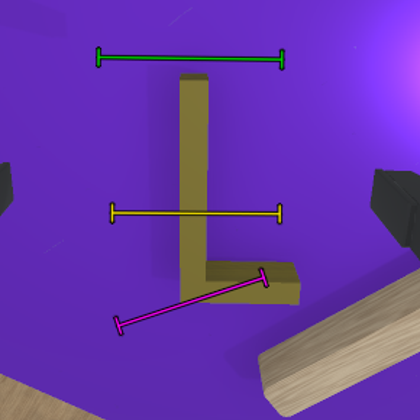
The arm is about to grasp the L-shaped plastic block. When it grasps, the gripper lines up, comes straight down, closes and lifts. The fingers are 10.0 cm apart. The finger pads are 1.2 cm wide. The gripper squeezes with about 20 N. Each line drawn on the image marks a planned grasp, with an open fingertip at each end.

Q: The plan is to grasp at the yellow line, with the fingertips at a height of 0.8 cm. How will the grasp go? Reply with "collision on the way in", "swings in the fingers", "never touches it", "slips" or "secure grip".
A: secure grip
